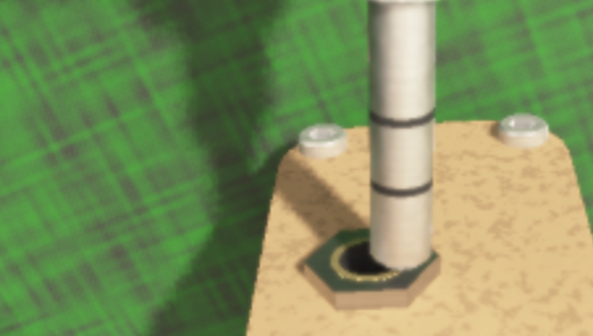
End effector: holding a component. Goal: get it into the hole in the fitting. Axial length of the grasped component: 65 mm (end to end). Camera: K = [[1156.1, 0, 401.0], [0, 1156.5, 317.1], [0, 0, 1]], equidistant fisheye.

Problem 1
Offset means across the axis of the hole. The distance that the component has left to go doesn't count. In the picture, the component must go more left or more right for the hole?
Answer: More left

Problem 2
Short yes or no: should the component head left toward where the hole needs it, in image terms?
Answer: Yes

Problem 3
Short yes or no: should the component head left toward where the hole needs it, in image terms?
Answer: Yes

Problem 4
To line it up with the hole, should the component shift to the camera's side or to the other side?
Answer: the other side

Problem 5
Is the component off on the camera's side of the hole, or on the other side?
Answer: the camera's side

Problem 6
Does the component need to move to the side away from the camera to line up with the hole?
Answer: Yes

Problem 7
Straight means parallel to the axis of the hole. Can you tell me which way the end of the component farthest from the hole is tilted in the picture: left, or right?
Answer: Right

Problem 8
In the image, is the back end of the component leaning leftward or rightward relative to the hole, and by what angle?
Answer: Rightward, 3°
